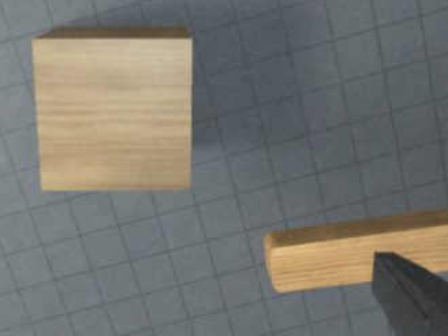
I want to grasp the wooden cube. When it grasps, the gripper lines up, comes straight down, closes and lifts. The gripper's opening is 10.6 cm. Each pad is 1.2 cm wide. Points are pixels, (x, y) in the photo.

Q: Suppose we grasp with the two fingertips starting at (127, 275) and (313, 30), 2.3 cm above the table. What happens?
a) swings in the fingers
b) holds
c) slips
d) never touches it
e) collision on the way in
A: c
